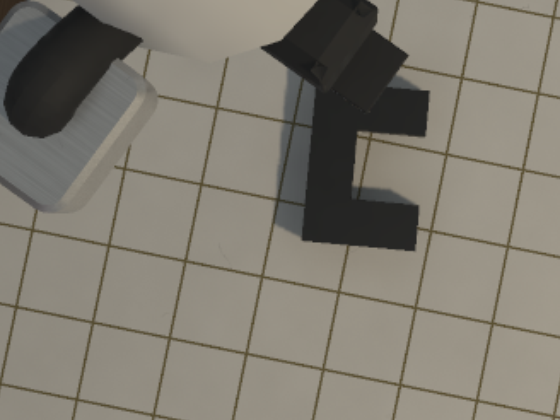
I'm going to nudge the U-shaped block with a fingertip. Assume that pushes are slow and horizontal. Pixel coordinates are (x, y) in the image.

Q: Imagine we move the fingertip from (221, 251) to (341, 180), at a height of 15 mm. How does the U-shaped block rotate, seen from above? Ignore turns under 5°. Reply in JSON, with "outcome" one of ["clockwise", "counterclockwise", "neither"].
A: {"outcome": "counterclockwise"}
